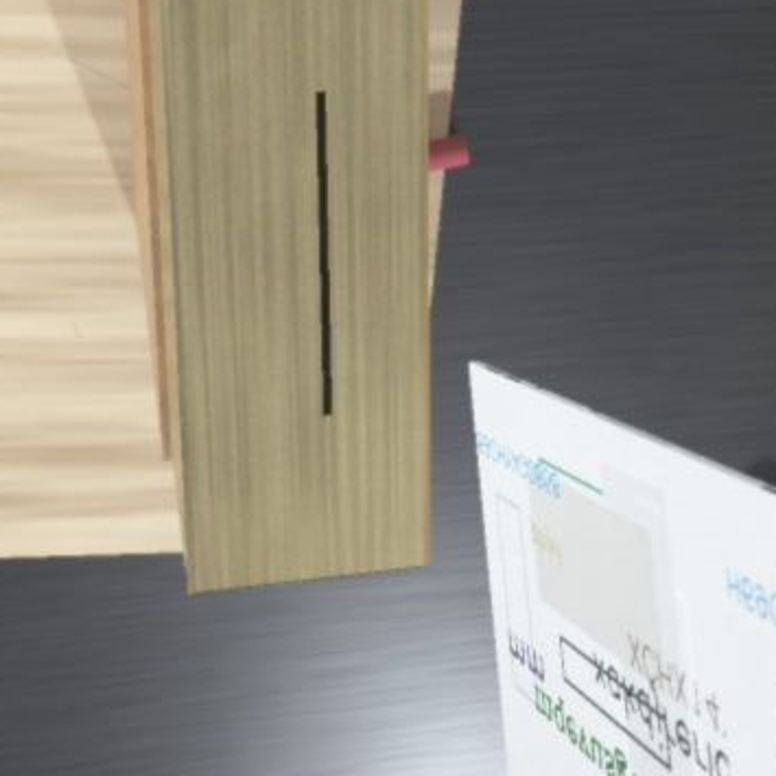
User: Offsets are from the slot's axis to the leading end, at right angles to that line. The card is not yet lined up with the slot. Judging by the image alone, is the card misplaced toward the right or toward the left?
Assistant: Toward the right

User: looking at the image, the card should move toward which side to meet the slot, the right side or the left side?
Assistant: the left side

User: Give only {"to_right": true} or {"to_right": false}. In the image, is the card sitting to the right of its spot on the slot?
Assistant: {"to_right": true}

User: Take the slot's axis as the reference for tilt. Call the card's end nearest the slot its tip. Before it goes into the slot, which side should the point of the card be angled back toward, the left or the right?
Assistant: It should be angled back toward the right.

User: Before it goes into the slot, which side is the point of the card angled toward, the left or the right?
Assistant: It's angled toward the left.

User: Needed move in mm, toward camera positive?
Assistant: -1.4 mm

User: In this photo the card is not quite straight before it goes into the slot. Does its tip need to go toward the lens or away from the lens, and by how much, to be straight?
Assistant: Toward the lens, 17°

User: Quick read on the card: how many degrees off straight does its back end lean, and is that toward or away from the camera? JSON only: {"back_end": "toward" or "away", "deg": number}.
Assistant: {"back_end": "toward", "deg": 17}

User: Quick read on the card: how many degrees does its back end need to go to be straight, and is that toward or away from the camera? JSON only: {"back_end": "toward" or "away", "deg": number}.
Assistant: {"back_end": "away", "deg": 17}
